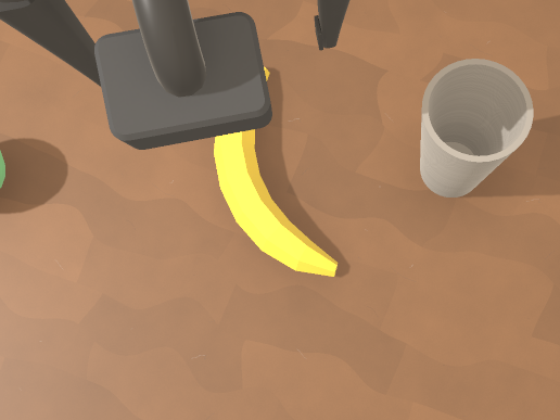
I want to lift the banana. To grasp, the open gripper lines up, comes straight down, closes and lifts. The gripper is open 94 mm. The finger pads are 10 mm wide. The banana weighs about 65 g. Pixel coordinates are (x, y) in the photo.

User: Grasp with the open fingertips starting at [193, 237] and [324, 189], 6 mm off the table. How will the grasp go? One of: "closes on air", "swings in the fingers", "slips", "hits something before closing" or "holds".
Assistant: holds
